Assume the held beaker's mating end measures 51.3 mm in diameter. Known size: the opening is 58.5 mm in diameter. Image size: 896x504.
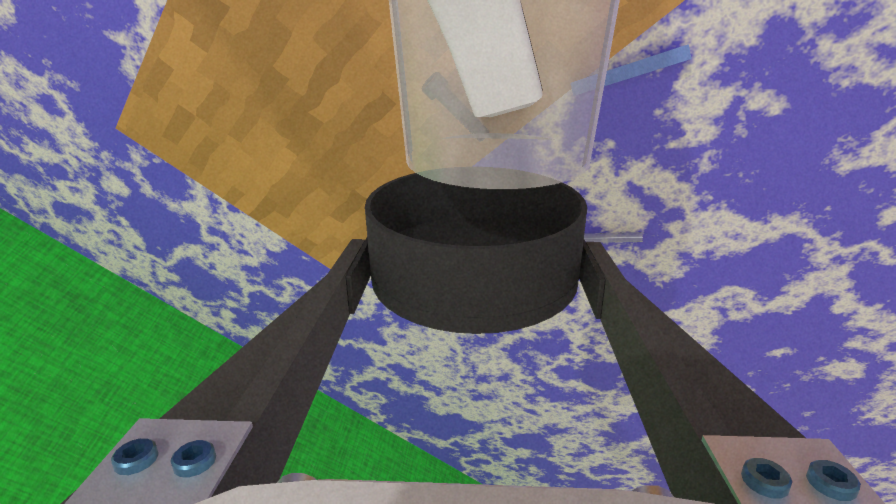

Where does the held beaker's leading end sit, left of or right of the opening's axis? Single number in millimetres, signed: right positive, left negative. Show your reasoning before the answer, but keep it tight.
Leading end at (496, 158), opening at (474, 200)
Gap along the axis ≈ 9.9 mm
Pushed straight in, it lands at (495, 191)
Its miss has a component of 20.6 px right
Scale that way ≈ 3.5 px/mm
Offset = 20.6 / 3.5 = 5.9 mm
Answer: +5.9

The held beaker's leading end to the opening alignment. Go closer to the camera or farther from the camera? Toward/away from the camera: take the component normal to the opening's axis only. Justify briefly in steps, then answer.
Leading end at (496, 158), opening at (474, 200)
Gap along the axis ≈ 9.9 mm
Pushed straight in, it lands at (495, 191)
Its miss has a component of 9.1 px farther from the camera
Scale that way ≈ 1.24 px/mm
Offset = 9.1 / 1.24 = 7.3 mm
Answer: closer

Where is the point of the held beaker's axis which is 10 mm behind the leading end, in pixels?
(498, 122)

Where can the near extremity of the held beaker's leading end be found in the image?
(498, 189)

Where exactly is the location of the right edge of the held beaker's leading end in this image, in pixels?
(588, 159)

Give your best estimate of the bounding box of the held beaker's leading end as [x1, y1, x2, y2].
[406, 135, 589, 188]

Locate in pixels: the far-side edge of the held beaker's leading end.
(496, 135)

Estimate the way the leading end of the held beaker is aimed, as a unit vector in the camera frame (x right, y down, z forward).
[0.01, 0.89, 0.46]

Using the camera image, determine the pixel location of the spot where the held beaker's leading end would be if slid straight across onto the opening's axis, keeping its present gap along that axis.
(475, 165)
